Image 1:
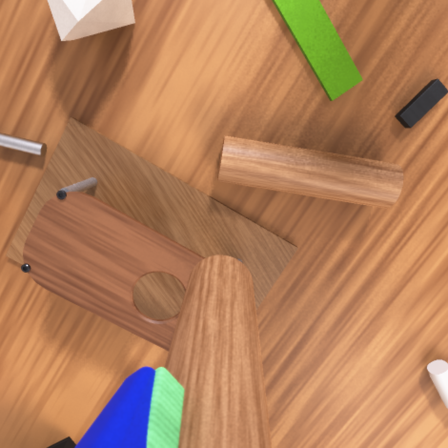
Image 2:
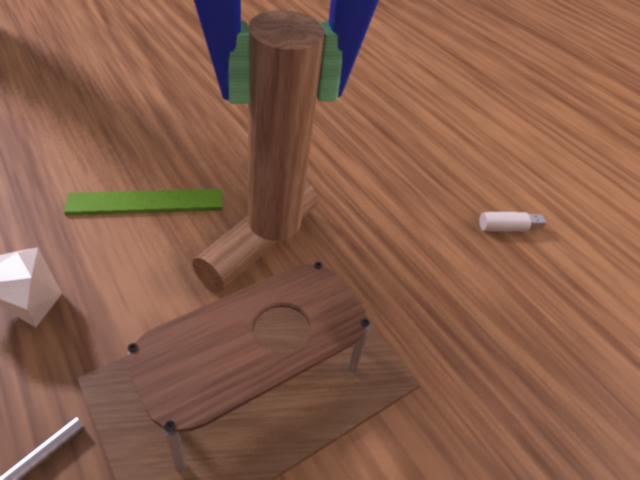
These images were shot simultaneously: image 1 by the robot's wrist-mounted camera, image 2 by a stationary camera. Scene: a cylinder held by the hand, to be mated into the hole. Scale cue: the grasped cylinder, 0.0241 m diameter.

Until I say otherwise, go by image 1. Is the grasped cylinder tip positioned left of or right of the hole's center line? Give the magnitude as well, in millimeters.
right, 24.5 mm

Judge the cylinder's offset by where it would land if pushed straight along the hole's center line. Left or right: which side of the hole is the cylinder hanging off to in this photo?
right

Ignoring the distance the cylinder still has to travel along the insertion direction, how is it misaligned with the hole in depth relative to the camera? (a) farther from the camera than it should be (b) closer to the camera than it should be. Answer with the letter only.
b

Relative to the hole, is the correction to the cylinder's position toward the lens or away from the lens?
Away from the lens

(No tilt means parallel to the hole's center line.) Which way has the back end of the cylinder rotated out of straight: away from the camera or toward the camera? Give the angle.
Away from the camera, 3.0°

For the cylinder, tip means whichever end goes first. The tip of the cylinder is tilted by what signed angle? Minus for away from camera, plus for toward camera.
+3.0°

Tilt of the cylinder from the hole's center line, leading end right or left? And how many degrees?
right, 2.7°

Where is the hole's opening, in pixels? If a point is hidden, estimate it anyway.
[158, 298]

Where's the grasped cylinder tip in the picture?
[220, 285]

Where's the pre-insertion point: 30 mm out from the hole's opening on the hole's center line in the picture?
[147, 332]

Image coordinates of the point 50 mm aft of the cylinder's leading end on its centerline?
[213, 381]

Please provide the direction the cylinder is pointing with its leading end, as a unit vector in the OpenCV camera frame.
[0.06, -0.28, 0.96]

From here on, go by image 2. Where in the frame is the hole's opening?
[282, 326]

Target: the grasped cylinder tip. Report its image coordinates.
[274, 220]

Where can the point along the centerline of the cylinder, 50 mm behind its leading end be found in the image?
[280, 132]

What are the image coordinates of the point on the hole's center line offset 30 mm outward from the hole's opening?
[285, 285]

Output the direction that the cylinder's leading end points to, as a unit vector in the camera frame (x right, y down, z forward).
[-0.11, 0.63, 0.77]

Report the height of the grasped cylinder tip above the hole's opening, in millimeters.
32.7 mm

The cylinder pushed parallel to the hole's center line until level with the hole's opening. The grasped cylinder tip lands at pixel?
[272, 266]

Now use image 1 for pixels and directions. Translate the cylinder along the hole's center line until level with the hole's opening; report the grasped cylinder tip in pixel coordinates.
[219, 255]

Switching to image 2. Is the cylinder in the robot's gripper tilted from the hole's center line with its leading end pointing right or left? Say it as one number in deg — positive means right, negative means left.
-0.8
